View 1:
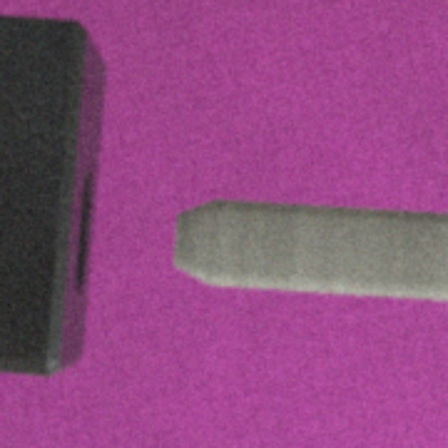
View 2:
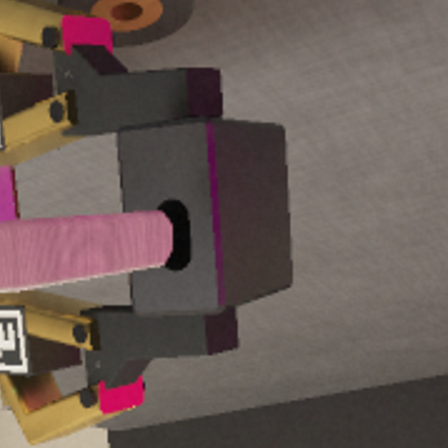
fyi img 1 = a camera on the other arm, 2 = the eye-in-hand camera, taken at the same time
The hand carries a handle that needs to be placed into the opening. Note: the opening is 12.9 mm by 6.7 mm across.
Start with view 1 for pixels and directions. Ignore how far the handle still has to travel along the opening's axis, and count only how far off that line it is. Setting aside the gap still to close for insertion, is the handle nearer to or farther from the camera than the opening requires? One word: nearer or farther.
farther

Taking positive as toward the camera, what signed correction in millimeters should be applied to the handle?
+2.9 mm

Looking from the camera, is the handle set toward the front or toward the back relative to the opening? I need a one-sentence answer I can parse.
It is set toward the back.
